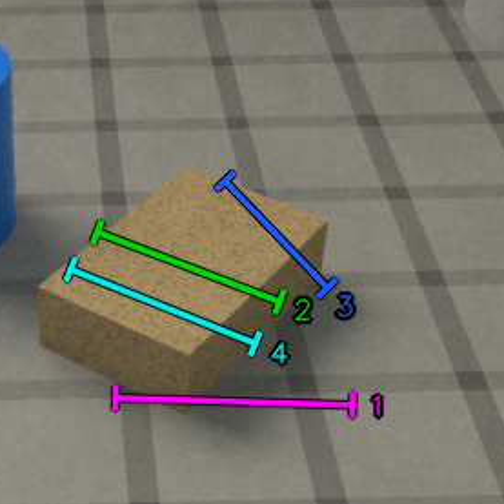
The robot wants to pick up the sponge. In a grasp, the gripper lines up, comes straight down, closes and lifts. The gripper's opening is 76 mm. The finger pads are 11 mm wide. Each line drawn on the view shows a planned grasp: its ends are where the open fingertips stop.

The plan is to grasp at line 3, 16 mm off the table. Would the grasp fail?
Yes.
